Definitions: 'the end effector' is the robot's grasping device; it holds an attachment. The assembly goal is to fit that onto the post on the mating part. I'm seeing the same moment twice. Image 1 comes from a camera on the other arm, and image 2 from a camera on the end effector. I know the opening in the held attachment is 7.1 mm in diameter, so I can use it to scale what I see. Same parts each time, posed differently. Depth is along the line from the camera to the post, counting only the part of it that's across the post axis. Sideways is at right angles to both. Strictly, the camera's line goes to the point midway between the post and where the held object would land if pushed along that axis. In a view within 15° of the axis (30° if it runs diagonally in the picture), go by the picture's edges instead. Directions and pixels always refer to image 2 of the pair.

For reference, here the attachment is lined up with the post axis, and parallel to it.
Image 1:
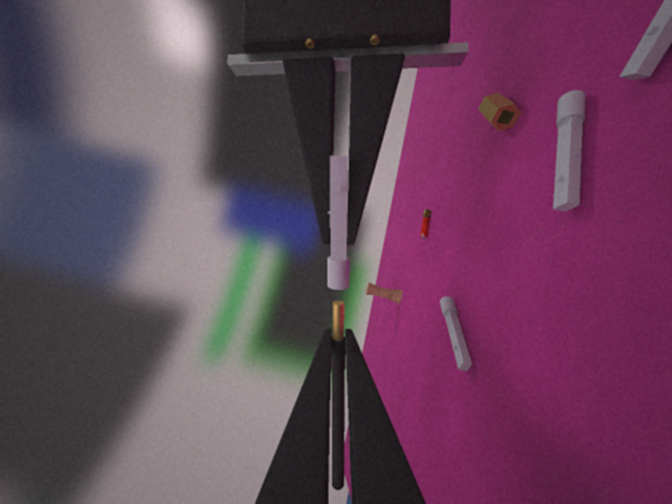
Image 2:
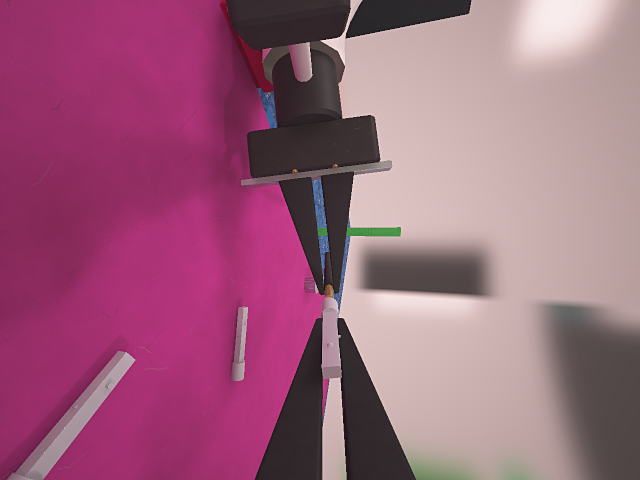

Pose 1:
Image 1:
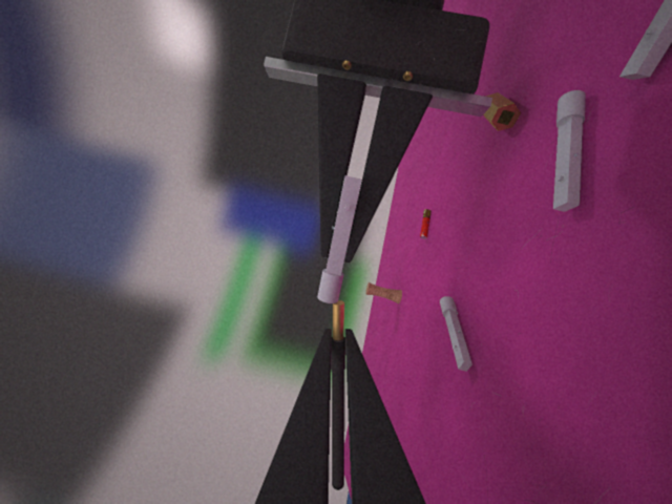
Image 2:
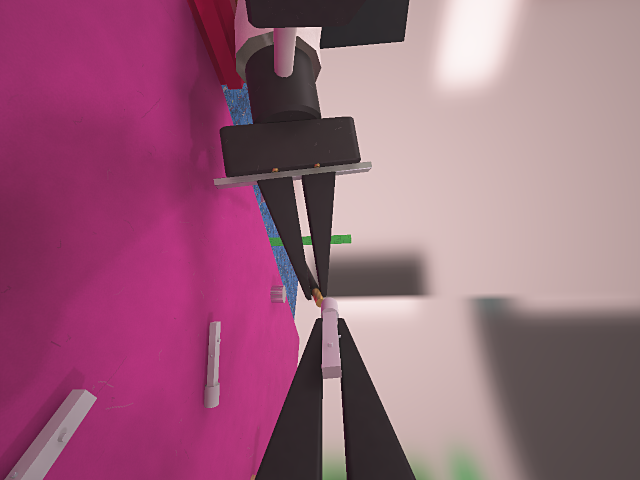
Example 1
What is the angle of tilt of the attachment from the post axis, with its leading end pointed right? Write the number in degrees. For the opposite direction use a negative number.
11
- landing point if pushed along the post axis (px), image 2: (329, 304)
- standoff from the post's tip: 1.3 mm

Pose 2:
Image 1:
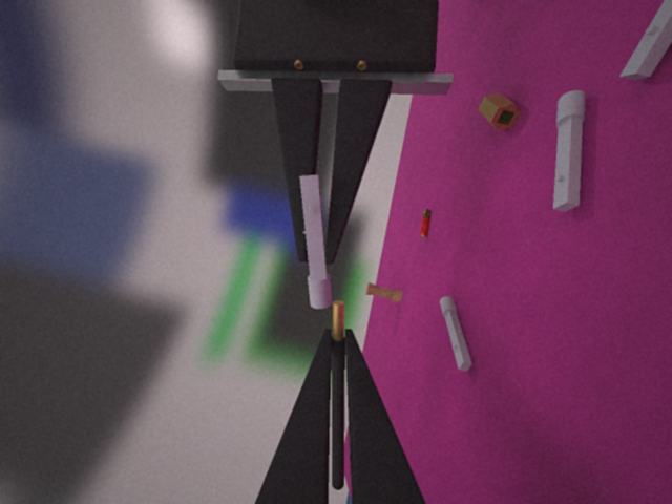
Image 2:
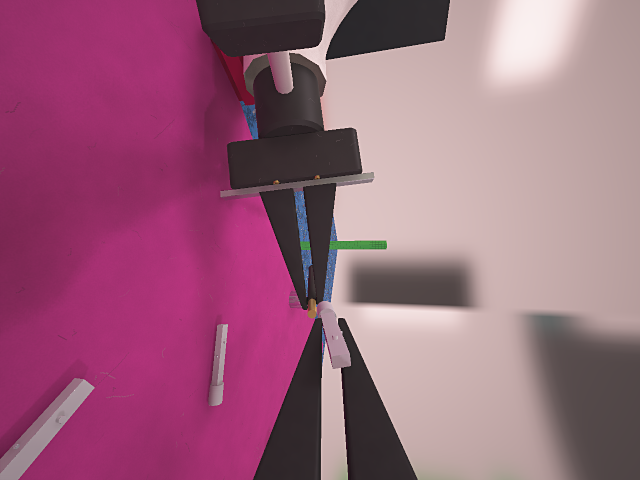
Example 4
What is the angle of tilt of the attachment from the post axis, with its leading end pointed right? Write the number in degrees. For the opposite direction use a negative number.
-4
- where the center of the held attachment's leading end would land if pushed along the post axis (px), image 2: (324, 308)
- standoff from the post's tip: 0.7 mm

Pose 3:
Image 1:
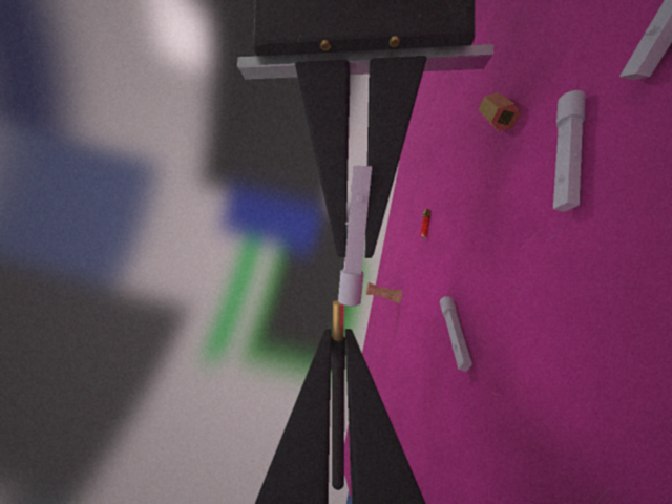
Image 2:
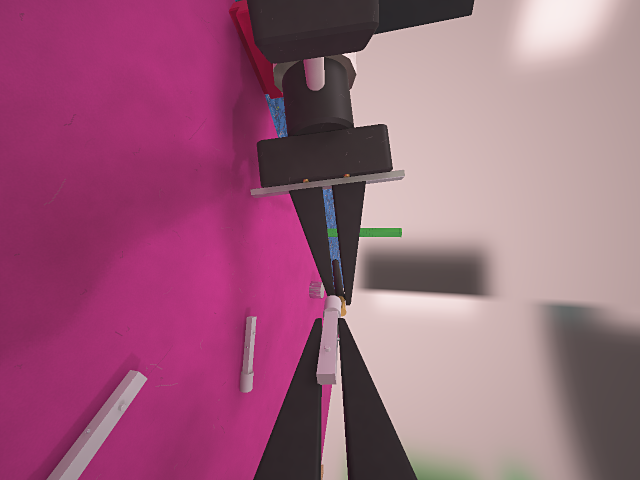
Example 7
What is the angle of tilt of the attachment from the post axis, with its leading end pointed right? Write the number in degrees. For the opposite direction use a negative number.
5
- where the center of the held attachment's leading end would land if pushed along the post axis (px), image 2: (332, 299)
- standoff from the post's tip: 5.0 mm
